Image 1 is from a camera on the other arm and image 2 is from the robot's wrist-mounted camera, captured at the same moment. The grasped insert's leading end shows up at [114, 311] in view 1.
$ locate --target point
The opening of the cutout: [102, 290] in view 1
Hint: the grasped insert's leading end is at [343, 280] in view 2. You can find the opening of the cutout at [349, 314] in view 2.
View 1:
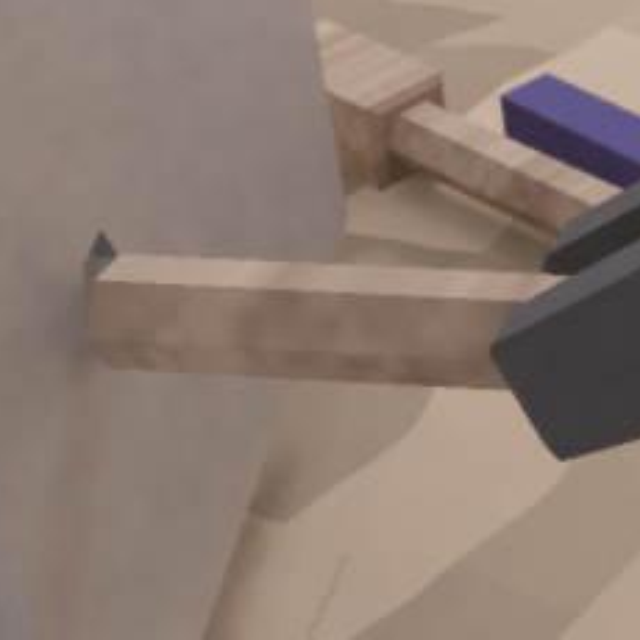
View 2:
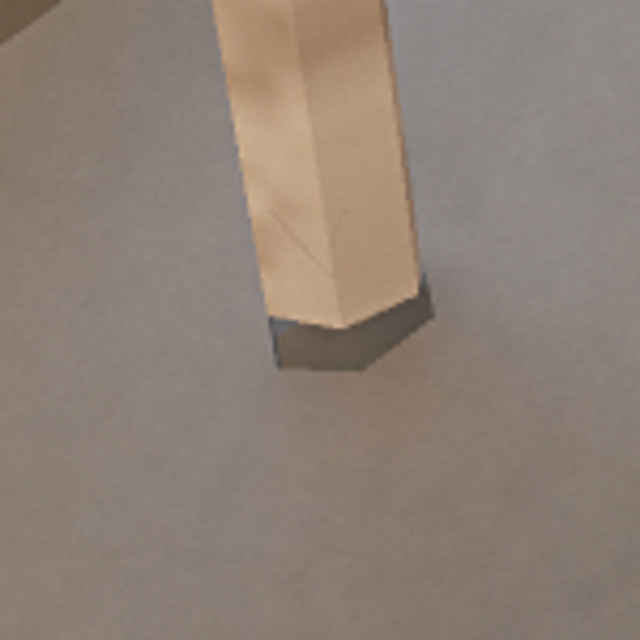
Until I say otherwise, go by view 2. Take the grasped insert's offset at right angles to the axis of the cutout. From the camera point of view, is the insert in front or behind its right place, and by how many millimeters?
Behind, 1.5 mm
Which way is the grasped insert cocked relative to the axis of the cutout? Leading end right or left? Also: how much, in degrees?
8° left
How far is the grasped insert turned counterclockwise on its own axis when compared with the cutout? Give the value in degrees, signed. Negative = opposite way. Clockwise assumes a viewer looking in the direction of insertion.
-6
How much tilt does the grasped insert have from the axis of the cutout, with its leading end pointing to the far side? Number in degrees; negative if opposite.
-4
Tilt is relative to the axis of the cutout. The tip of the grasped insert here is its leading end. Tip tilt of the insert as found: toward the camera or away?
As found, the tip is tilted 4° toward the camera.
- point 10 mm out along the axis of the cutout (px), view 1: [237, 283]
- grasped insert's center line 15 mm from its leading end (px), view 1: [307, 321]
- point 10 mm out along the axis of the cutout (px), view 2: [293, 141]
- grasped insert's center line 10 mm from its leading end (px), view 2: [314, 88]
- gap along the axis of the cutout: 0.08 cm
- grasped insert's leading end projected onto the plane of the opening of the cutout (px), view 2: [348, 294]
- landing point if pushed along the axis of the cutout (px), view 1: [102, 311]
